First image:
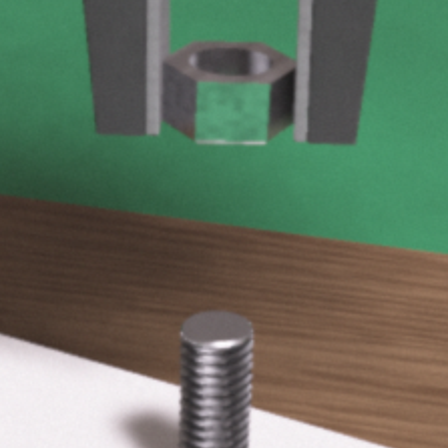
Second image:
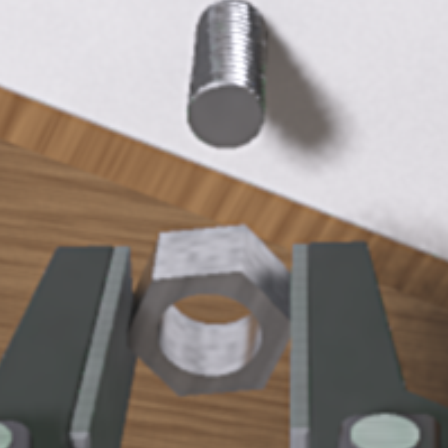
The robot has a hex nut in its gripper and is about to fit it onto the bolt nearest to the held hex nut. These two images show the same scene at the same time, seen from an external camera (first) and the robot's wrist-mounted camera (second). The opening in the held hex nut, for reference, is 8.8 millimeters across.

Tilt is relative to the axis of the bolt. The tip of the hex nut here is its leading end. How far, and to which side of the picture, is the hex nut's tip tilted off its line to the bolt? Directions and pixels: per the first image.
2° to the left
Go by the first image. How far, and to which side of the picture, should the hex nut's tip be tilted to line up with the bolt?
2° to the right
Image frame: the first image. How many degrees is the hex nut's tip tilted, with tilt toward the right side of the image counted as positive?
-2°
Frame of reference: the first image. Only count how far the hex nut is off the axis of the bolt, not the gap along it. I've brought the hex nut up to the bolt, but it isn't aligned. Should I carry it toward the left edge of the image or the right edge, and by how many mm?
The left edge, 0.7 mm
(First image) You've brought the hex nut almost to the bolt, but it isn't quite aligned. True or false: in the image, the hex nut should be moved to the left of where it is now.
True
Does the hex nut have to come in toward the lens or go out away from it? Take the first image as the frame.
in
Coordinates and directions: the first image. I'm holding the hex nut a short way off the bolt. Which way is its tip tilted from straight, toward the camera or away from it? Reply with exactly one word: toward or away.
toward
